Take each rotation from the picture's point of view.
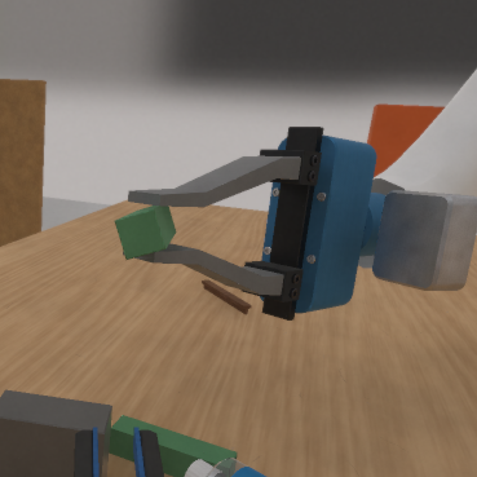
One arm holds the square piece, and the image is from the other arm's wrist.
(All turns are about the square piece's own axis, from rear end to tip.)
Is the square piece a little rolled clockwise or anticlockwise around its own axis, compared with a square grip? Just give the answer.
anticlockwise
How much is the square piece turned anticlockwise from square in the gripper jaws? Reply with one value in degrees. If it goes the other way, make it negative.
22.1
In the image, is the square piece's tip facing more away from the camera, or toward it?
toward
